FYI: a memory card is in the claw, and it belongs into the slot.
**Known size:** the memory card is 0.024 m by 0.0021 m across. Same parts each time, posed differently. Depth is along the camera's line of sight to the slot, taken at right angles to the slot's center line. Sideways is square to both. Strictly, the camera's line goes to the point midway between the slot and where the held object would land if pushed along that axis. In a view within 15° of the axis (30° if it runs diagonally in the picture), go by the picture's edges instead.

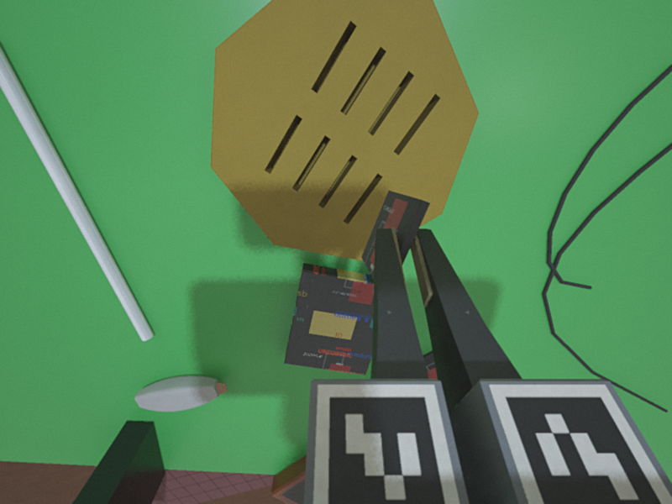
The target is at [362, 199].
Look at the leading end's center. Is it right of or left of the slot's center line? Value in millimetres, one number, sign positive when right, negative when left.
1.2
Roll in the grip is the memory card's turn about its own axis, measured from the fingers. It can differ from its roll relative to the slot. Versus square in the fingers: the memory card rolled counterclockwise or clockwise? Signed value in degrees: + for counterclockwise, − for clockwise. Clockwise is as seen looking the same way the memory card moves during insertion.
-21
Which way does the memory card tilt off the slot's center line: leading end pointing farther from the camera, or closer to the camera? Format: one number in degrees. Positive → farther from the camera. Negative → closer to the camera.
7
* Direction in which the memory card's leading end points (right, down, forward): [-0.07, -0.26, 0.96]

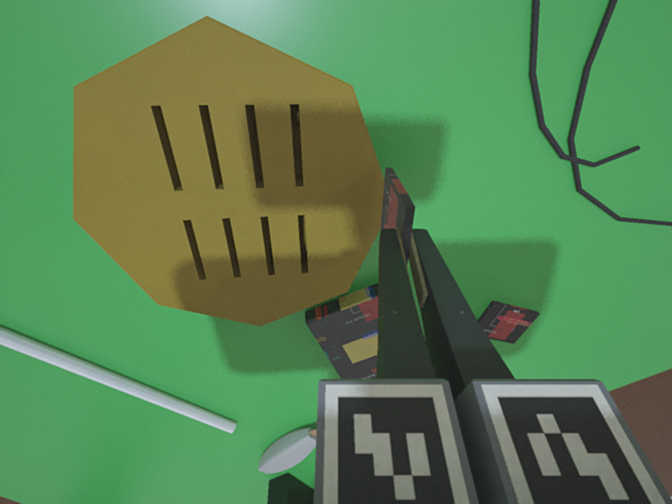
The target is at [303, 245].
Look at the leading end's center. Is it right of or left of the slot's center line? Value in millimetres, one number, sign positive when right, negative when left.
31.4
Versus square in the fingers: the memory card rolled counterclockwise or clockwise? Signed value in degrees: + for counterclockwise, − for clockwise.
0
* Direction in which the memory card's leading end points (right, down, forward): [0.00, -0.51, 0.86]

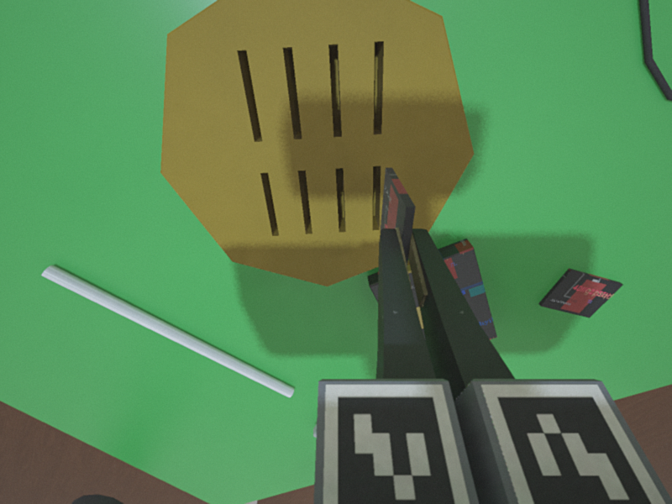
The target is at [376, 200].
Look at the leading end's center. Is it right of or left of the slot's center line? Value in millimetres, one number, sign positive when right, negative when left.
2.4
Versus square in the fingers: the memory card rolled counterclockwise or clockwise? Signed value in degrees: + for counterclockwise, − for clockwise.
0
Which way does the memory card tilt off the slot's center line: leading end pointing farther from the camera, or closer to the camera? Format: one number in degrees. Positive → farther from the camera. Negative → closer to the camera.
2
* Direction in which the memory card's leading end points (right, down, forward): [0.00, -0.51, 0.86]

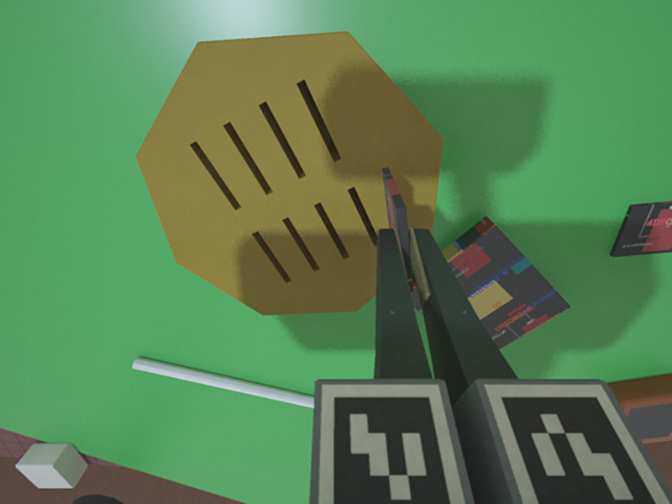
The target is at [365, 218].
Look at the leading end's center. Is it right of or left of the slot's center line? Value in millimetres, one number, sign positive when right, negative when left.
9.2
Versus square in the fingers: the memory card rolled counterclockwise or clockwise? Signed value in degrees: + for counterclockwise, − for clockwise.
12
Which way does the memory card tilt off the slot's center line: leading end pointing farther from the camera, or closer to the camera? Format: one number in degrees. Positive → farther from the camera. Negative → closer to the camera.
0
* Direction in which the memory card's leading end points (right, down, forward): [0.03, -0.52, 0.86]

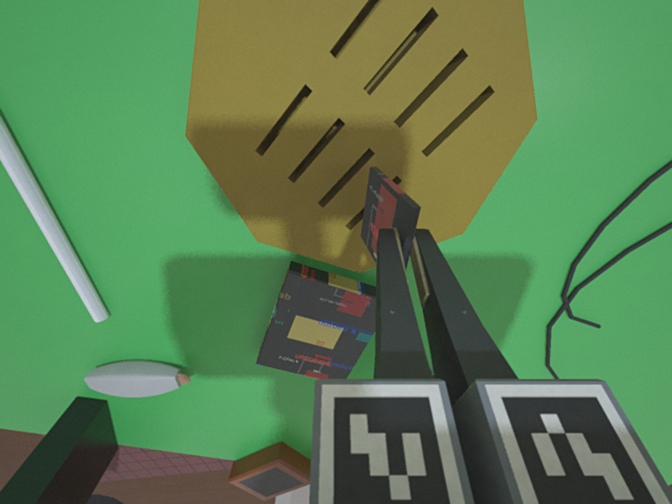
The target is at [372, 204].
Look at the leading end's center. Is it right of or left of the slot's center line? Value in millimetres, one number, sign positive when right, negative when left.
-1.4
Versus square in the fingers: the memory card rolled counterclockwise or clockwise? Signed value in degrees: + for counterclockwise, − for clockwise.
-5
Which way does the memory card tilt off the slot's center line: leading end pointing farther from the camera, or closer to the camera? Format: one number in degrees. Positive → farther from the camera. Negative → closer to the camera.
-4
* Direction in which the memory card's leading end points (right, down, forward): [-0.20, -0.51, 0.84]

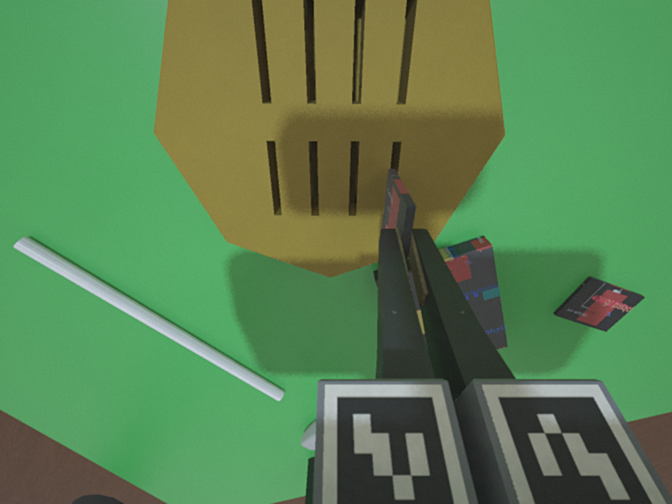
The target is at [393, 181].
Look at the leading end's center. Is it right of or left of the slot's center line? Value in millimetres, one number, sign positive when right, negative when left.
-4.8
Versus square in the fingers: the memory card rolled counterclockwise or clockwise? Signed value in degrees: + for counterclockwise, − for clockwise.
-1
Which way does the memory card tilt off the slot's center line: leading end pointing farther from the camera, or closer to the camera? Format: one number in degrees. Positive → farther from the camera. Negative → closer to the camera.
1
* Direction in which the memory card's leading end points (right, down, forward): [0.02, -0.49, 0.87]

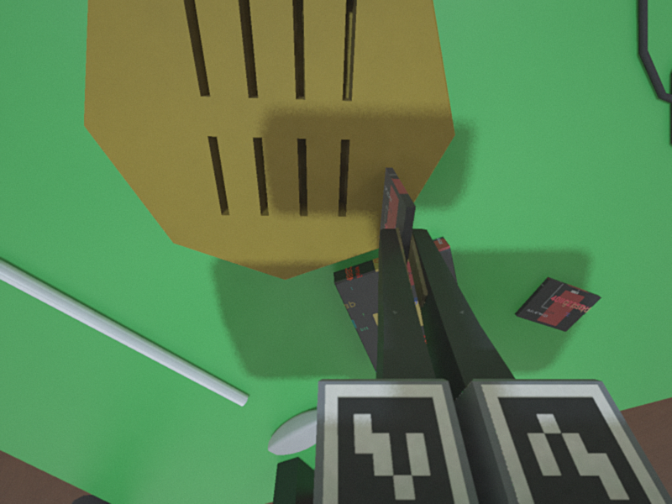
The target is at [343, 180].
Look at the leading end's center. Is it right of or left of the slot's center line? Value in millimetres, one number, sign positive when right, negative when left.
10.0
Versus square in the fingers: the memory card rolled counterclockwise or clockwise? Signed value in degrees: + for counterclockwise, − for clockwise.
-1
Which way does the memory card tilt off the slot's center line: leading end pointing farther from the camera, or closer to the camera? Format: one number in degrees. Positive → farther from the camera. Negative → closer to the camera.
1
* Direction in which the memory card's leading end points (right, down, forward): [0.00, -0.51, 0.86]

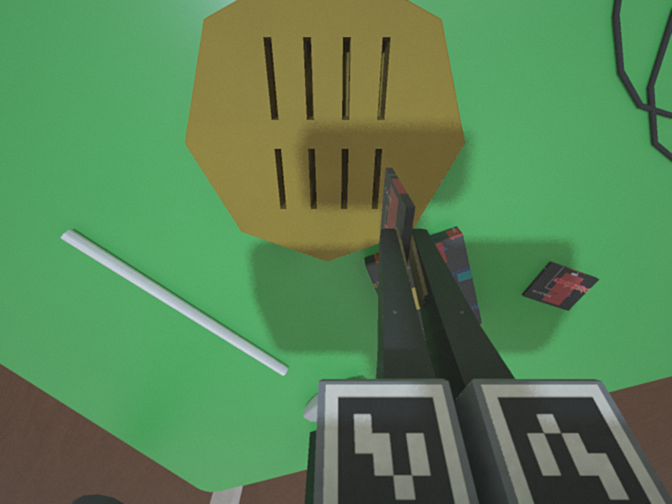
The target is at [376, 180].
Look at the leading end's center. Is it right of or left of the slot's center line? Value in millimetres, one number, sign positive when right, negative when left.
0.0
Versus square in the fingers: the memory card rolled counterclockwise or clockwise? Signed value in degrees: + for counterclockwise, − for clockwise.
0
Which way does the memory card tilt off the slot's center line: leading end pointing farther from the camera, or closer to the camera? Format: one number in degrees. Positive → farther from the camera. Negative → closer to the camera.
0
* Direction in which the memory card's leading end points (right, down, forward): [0.00, -0.51, 0.86]
